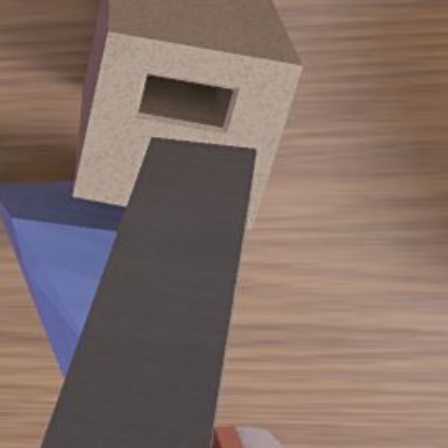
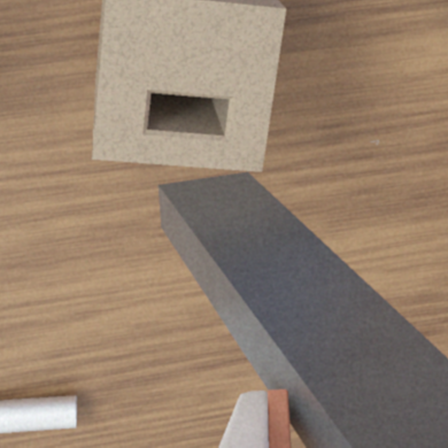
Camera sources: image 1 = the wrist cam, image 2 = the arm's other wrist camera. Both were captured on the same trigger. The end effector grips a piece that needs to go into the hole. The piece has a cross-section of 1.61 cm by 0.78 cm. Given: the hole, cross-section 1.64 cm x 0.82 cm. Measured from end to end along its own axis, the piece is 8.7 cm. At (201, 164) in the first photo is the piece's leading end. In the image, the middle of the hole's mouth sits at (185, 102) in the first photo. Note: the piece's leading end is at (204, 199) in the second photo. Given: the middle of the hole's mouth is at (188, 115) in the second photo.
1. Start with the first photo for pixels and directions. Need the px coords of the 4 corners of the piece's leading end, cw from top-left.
(151, 136), (257, 148), (252, 192), (148, 179)
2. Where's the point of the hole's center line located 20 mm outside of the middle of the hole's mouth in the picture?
(192, 146)
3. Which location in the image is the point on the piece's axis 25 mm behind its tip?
(179, 250)
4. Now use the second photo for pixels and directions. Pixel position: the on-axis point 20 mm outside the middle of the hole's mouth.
(197, 149)
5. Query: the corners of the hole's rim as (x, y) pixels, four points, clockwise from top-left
(151, 93), (230, 100), (225, 137), (147, 131)
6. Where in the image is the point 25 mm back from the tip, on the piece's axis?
(250, 252)
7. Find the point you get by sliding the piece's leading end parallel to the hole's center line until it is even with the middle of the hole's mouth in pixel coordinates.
(188, 132)
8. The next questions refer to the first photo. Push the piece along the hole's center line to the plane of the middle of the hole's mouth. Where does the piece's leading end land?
(188, 84)
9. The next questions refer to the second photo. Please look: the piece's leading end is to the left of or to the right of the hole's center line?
Left
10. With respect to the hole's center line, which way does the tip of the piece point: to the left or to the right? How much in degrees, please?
11° left
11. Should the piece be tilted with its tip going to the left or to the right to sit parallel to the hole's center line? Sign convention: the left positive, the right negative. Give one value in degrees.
-11
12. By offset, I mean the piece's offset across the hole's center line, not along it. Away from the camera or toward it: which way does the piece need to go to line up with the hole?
toward
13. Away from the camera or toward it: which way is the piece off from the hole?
away
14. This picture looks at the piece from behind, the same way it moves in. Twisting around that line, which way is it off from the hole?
Counterclockwise.
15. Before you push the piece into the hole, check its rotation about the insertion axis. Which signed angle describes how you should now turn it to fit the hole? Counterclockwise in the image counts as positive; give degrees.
-9°
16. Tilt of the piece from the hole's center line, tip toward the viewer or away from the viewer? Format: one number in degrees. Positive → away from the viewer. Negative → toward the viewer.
+2
